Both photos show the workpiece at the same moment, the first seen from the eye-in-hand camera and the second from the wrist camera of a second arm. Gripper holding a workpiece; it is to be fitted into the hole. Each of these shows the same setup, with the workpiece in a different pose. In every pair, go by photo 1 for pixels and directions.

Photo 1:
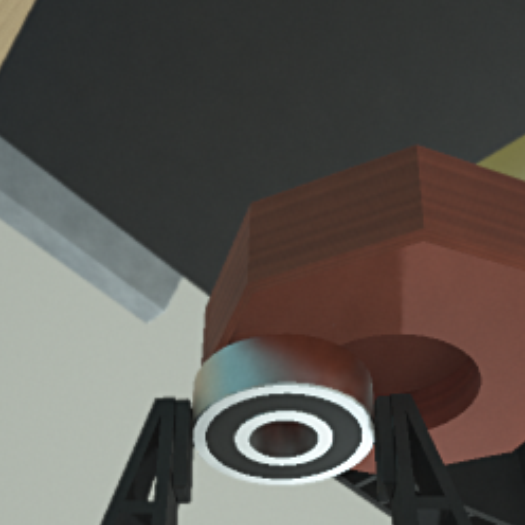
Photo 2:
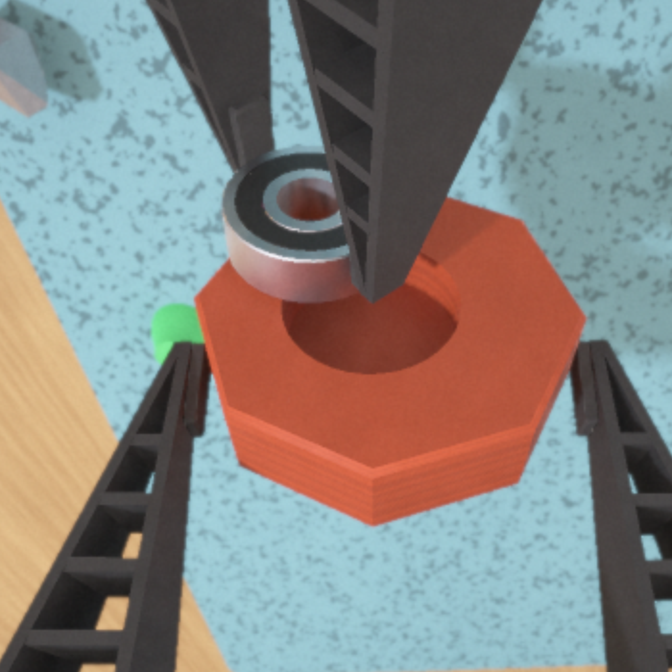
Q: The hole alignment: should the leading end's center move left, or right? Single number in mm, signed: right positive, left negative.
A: 17.0

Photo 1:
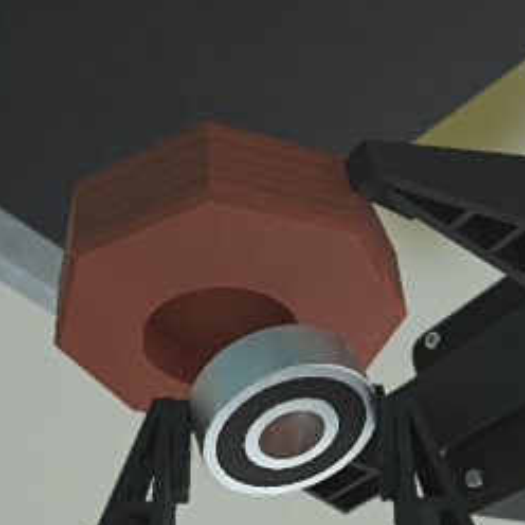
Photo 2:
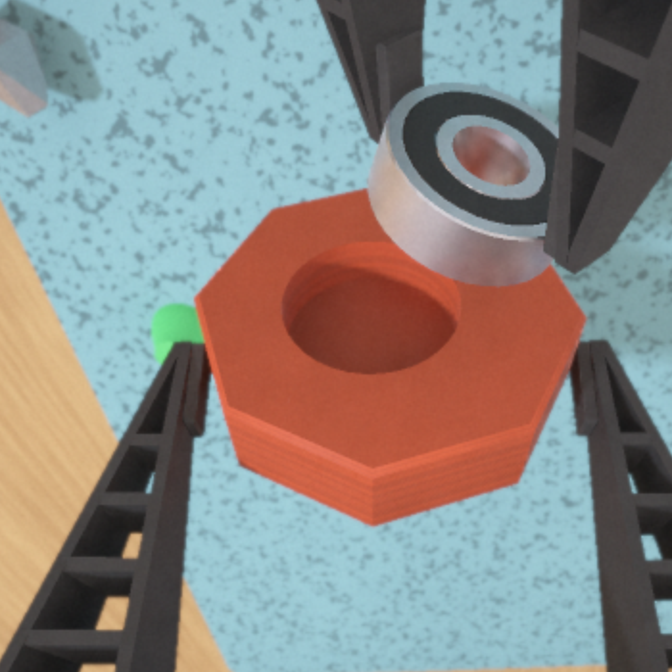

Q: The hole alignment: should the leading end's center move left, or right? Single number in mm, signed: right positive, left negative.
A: -8.5

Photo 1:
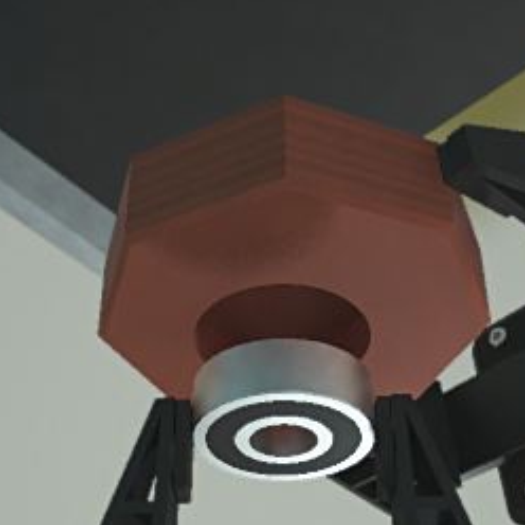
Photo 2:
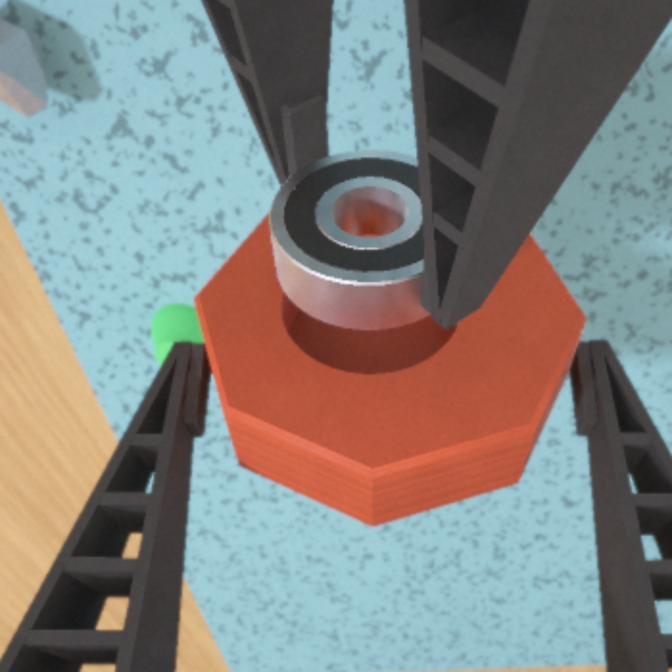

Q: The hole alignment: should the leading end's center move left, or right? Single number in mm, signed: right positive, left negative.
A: 0.0

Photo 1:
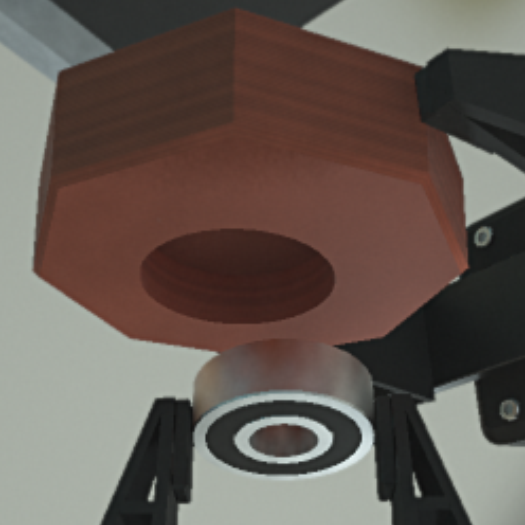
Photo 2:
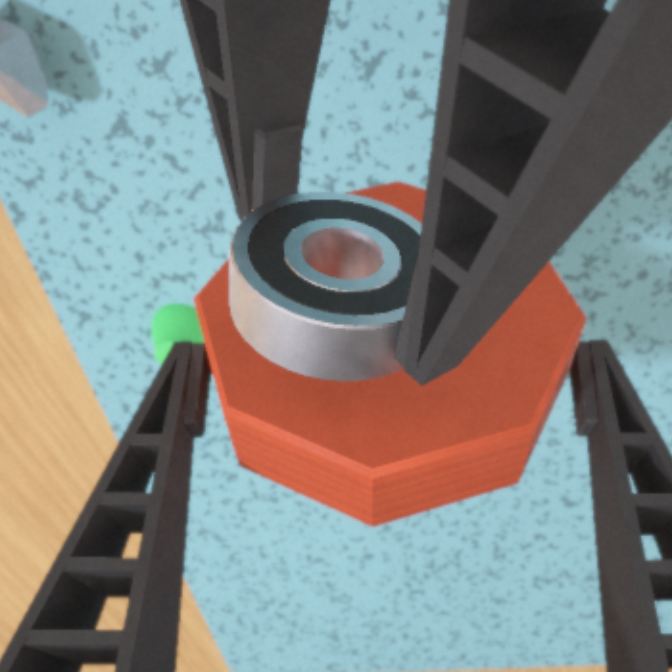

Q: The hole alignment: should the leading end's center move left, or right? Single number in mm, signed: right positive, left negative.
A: -7.1

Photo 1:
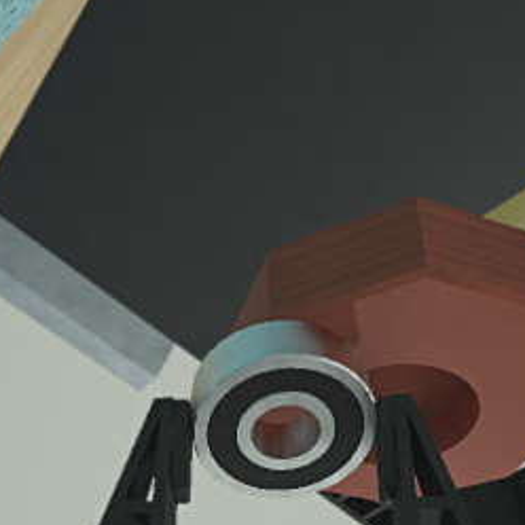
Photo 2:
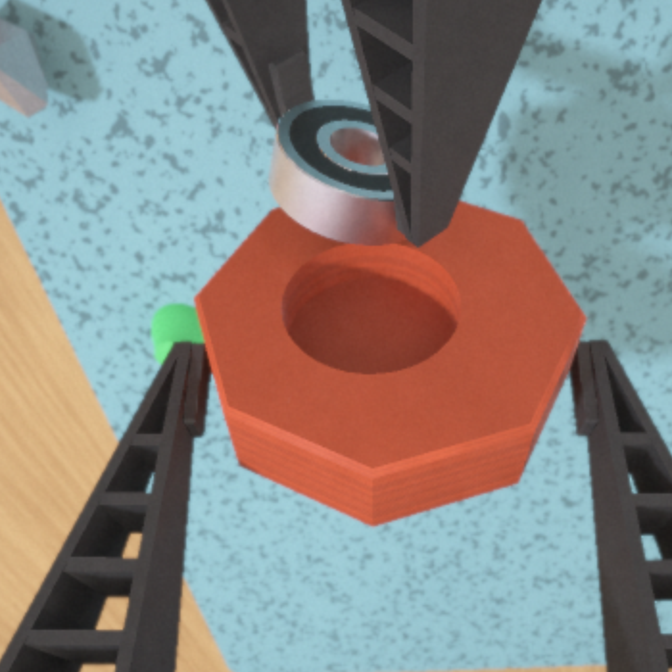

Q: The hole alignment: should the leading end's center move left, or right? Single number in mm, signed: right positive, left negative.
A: 19.1
